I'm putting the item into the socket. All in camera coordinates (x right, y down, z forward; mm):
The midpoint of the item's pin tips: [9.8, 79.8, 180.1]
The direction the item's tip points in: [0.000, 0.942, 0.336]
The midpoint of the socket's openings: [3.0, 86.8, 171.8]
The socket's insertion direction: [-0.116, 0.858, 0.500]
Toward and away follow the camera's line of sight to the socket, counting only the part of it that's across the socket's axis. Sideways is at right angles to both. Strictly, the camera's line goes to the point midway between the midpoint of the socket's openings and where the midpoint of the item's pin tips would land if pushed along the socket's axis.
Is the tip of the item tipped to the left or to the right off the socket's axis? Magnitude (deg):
9° right
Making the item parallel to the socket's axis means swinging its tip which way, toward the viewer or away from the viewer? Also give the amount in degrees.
9° away
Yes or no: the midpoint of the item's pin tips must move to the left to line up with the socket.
yes
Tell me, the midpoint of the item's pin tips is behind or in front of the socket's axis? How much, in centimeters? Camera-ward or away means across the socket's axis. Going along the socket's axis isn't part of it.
1.19 cm behind
